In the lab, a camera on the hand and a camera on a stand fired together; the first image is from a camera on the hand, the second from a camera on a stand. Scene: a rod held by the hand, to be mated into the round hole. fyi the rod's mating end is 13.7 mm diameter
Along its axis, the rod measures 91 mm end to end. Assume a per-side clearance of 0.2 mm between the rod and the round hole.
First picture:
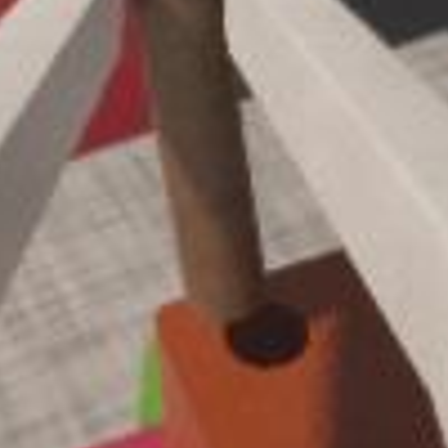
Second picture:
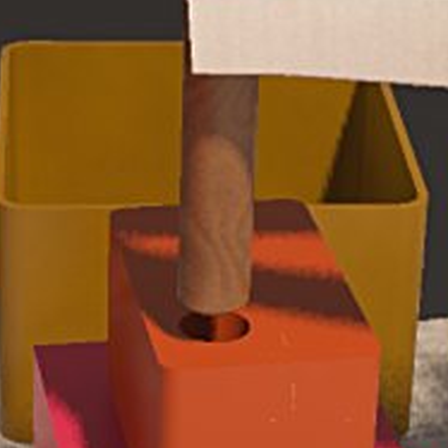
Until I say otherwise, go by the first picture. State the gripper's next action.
Swing the rod's upper end 4° to the right, pivoting on its bottom. Move the rod 5.9 mm to the right. Then slide it straight in.
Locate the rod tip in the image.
(227, 295)
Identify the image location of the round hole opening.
(266, 334)
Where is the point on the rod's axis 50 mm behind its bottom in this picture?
(182, 25)
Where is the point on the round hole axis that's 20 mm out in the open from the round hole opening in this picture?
(258, 232)
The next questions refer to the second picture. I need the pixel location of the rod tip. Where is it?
(213, 301)
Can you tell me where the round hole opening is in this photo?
(214, 325)
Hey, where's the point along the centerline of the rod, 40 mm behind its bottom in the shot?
(219, 110)
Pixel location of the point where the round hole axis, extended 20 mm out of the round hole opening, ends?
(217, 232)
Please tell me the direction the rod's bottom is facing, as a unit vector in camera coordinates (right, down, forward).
[-0.04, 0.84, 0.53]
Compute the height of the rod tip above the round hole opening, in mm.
8.4 mm
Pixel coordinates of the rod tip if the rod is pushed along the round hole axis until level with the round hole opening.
(212, 340)
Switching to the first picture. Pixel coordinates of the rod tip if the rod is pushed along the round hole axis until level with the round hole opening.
(230, 338)
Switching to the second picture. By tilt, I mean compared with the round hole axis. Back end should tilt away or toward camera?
away
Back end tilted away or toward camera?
toward
